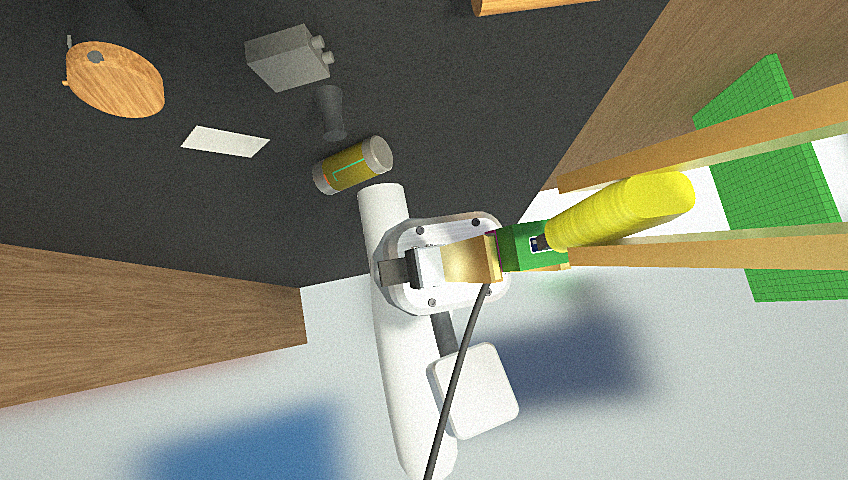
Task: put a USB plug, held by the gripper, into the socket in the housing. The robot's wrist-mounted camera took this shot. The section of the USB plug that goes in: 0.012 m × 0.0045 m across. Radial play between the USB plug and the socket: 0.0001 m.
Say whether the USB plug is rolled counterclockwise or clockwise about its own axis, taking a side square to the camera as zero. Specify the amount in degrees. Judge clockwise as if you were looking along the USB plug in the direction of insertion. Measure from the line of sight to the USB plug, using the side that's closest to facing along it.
14.1° clockwise
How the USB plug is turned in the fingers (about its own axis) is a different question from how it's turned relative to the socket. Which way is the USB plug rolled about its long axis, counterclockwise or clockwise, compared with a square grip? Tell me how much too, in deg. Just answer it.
0.4° clockwise
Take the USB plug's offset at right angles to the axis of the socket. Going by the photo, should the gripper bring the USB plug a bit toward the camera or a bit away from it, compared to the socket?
A bit away from the camera, 3.4 mm.
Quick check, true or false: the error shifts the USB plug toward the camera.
True
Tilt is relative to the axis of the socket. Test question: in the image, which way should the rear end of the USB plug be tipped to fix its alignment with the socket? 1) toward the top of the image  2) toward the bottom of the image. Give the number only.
2
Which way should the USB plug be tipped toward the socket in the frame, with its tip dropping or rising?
rising
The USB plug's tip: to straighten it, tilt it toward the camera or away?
Toward, by 4.8°.
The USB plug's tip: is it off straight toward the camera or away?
Away, by 4.8°.
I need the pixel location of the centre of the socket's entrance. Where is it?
(547, 242)
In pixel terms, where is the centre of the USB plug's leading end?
(554, 241)
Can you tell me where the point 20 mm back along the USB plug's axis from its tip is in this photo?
(589, 225)
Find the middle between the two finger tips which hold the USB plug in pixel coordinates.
(589, 217)
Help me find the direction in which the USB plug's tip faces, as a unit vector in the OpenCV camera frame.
[-0.15, 0.20, 0.97]
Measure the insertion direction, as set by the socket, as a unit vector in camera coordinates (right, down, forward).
[-0.25, 0.09, 0.96]
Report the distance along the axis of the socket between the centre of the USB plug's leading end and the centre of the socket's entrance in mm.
9.6 mm
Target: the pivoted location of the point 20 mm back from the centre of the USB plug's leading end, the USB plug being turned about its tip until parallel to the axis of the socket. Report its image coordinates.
(597, 234)
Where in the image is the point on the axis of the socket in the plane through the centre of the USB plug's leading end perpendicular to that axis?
(563, 239)
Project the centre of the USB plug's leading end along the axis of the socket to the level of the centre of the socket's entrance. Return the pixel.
(538, 244)
